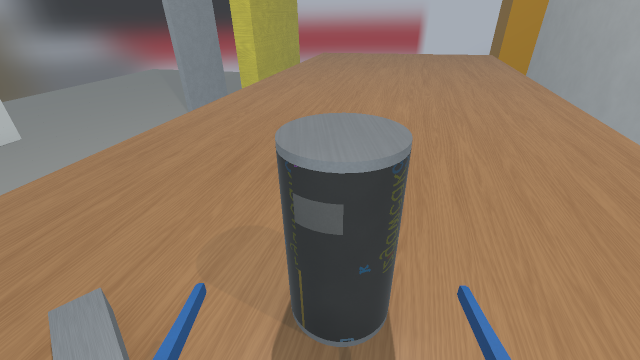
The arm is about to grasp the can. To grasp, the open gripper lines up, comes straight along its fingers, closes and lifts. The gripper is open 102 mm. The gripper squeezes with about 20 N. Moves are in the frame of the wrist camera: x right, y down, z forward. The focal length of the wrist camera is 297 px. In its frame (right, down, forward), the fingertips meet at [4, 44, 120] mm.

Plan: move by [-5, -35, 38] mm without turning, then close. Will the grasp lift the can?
Yes.

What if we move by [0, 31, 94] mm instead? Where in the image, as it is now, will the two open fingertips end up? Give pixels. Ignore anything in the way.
[255, 282] and [396, 284]
